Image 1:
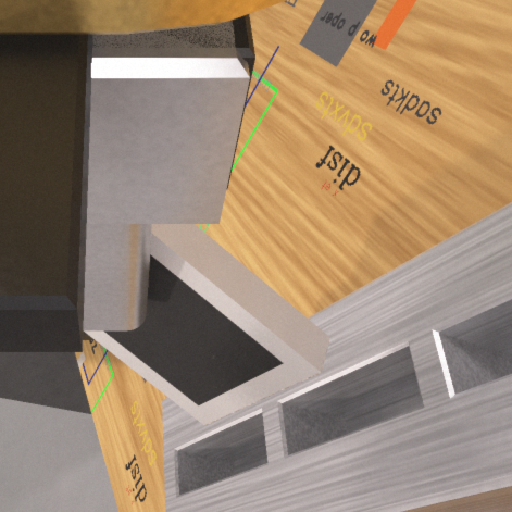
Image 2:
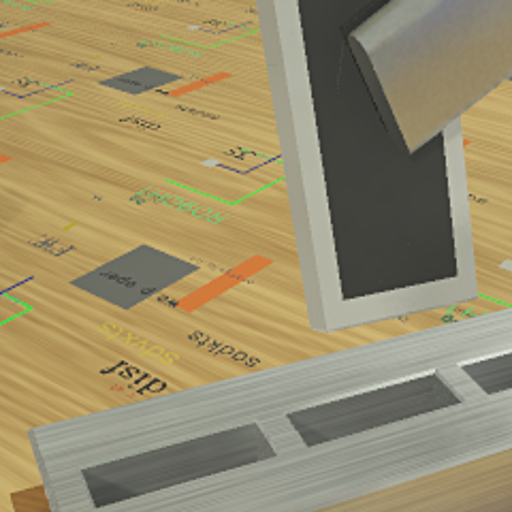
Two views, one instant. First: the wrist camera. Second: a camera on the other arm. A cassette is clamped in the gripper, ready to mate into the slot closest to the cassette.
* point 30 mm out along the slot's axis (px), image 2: [385, 271]

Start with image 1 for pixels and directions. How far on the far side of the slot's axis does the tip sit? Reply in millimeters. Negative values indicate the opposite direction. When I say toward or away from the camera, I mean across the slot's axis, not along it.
-2.5

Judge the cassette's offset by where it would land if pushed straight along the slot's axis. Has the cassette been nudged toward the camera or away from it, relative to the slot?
Toward it
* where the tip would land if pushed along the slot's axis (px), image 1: [351, 406]
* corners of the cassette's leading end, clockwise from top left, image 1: [219, 397], [329, 342], [321, 372], [208, 423]

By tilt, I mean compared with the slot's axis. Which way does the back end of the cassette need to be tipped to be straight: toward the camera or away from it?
The back end needs to be tipped toward the camera.

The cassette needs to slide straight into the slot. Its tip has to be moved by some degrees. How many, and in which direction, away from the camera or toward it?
12.0 degrees, away from the camera.
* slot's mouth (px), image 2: [375, 405]
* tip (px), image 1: [264, 386]
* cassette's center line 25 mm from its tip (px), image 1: [158, 300]
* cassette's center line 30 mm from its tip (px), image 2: [372, 140]
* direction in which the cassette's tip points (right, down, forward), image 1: [0.77, 0.62, 0.14]
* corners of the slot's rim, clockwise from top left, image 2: [285, 411], [434, 371], [462, 400], [308, 444]
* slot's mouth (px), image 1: [341, 404]
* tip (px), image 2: [395, 315]

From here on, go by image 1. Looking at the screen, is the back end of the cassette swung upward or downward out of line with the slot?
upward
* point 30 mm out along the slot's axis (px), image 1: [216, 375]
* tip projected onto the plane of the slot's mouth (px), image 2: [387, 406]

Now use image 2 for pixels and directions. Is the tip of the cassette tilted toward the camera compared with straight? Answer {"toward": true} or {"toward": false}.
{"toward": true}

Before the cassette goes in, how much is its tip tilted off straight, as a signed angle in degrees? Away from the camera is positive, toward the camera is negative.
-24.0°
